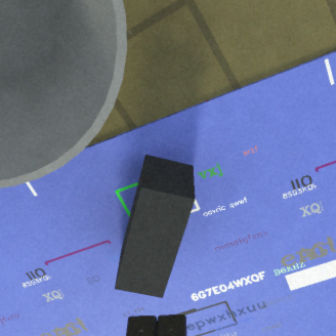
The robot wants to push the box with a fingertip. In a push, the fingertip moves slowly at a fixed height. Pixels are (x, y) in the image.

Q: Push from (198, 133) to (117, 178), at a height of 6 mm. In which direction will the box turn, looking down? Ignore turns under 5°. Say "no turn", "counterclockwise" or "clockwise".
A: counterclockwise
